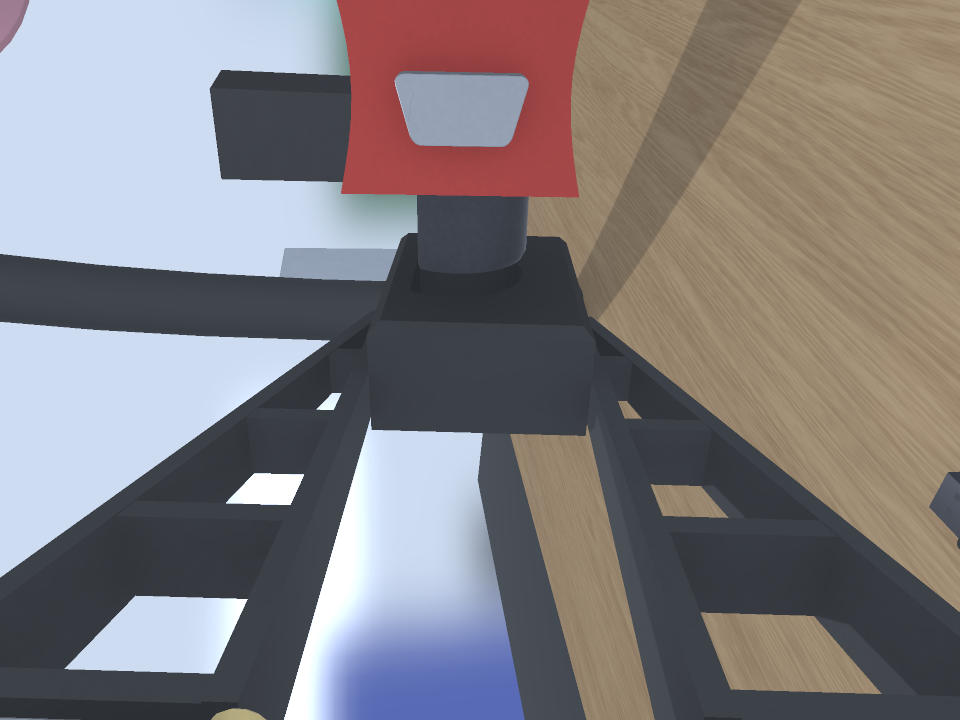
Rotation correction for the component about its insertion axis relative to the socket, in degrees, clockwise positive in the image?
+2.3

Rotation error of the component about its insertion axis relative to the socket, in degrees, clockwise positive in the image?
-2.3

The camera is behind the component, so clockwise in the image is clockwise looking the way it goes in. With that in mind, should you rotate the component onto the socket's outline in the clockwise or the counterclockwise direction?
Rotate it in the clockwise direction.

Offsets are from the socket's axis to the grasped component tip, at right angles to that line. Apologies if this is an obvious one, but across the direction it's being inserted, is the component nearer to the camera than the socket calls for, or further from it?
nearer

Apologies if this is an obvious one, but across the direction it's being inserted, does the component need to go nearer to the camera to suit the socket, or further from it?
further

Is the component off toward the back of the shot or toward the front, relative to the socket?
Toward the front

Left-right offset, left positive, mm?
-1 mm

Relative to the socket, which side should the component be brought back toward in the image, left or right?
Left
